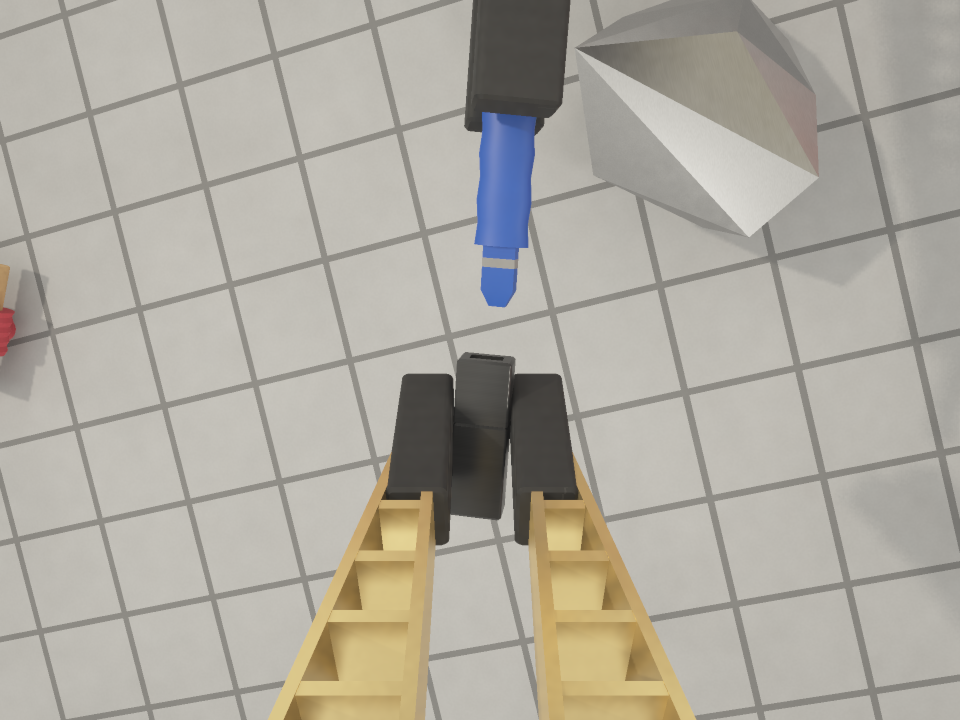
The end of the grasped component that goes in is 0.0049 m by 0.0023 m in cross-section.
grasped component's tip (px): (497,306)
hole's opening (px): (486,357)
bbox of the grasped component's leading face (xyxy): [488, 305, 506, 307]
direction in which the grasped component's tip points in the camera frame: [-0.06, 0.98, 0.20]
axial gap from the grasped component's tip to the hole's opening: 0.0081 m
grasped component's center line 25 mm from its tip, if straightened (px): (509,134)
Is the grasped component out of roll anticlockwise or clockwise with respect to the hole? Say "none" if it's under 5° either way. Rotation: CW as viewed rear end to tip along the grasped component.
clockwise
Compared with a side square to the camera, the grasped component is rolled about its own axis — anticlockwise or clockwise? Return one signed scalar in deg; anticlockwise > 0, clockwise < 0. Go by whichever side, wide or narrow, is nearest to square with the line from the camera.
-14
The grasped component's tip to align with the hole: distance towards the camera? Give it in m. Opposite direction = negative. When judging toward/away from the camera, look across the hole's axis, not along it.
-0.0005
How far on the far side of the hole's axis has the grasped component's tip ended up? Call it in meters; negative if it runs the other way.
-0.0005
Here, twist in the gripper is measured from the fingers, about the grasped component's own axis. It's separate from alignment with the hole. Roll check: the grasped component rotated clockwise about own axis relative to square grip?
yes
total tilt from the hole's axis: 1°
